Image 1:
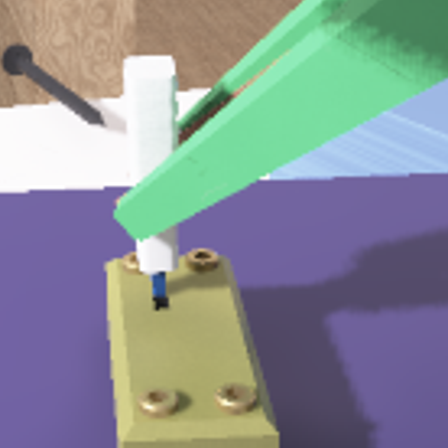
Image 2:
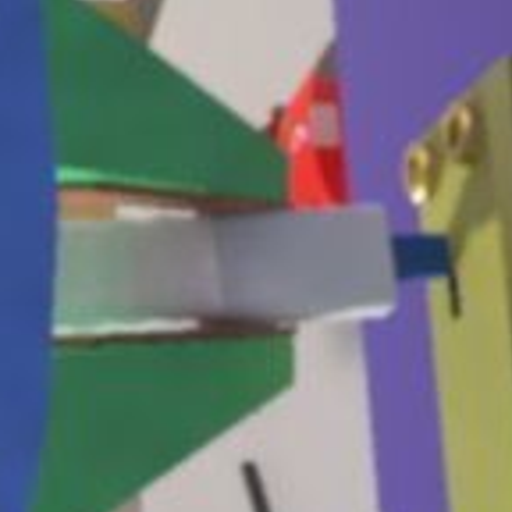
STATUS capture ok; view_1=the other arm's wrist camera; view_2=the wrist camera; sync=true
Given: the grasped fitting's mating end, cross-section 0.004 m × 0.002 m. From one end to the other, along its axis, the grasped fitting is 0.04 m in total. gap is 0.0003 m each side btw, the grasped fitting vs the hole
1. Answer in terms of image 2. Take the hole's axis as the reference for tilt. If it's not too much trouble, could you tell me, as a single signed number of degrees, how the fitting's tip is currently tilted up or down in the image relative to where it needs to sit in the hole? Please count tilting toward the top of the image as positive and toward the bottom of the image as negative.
+3°
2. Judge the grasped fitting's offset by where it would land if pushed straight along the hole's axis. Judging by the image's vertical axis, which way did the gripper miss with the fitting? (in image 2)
Up
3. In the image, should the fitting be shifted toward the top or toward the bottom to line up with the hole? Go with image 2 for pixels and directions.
Toward the bottom
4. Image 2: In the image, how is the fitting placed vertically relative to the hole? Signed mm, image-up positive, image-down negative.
+3.6 mm
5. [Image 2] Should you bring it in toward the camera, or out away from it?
In toward the camera
